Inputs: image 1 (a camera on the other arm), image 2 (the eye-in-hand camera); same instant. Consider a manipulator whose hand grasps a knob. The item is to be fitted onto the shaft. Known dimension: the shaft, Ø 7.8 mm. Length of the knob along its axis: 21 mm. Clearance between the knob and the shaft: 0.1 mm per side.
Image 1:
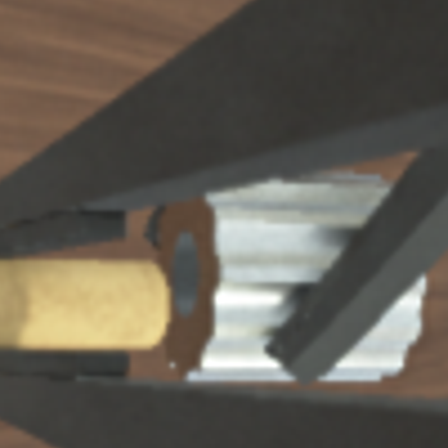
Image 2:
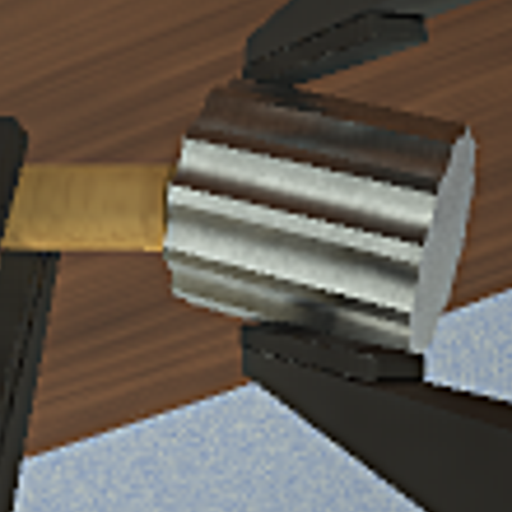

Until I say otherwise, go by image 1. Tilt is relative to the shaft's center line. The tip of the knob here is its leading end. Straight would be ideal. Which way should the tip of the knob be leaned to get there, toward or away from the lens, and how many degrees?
Toward the lens, 14°

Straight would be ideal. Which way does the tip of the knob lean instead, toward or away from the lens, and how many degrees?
Away from the lens, 14°

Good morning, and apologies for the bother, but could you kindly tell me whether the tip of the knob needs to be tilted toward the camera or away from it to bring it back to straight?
Toward

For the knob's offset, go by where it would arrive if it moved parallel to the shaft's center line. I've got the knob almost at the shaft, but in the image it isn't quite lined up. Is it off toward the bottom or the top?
top
